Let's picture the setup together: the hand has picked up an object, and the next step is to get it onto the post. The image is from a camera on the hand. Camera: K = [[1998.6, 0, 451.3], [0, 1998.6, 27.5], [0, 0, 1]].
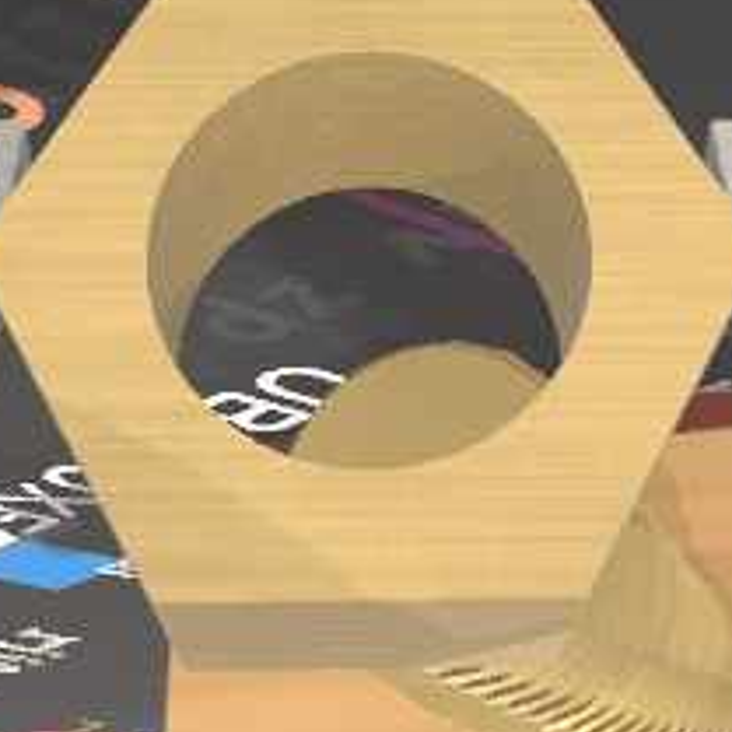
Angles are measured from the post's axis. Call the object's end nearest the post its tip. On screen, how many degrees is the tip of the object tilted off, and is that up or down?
3°, up
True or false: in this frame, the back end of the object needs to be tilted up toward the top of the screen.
True
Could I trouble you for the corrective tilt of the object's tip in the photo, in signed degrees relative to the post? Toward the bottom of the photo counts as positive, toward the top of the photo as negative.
+3°
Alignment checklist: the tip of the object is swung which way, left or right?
left
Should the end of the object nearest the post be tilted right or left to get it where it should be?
right
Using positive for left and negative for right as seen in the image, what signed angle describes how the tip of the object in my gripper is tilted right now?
19°
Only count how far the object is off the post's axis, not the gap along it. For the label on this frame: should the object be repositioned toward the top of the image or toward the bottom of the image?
Bottom
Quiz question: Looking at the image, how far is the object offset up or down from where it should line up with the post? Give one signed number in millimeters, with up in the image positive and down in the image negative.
+4.8 mm
